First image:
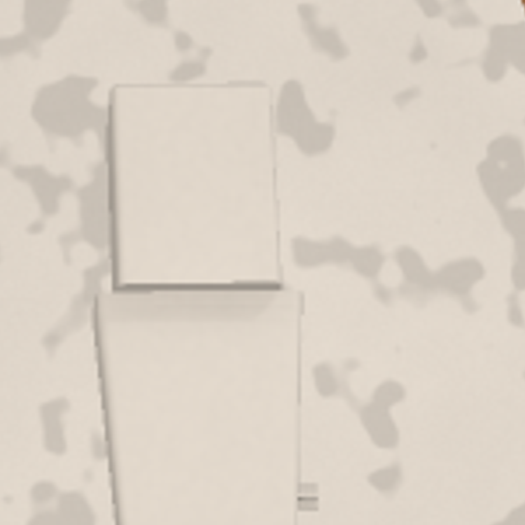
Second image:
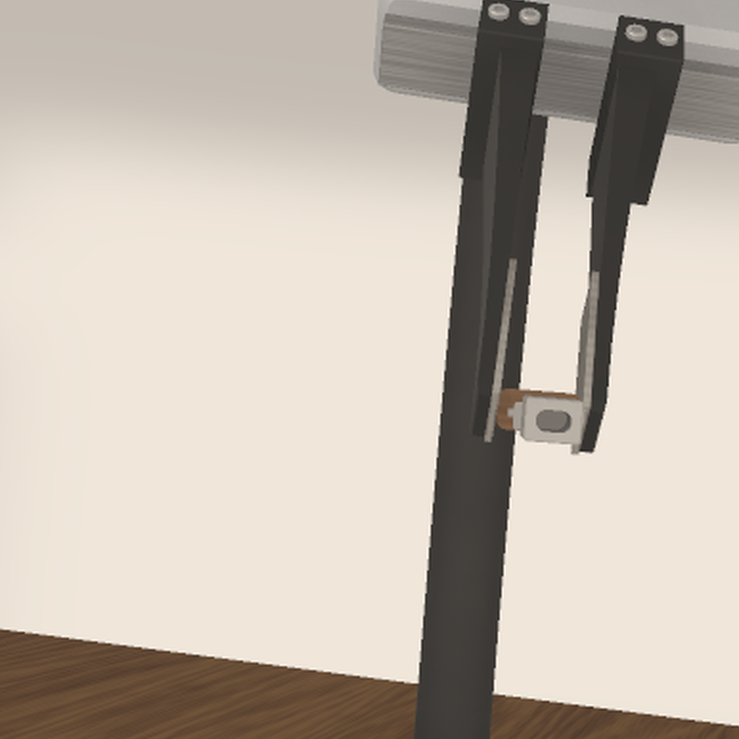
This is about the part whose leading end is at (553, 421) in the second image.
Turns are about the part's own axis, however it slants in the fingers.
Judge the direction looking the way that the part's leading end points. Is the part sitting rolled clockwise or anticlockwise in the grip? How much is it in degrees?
4° clockwise
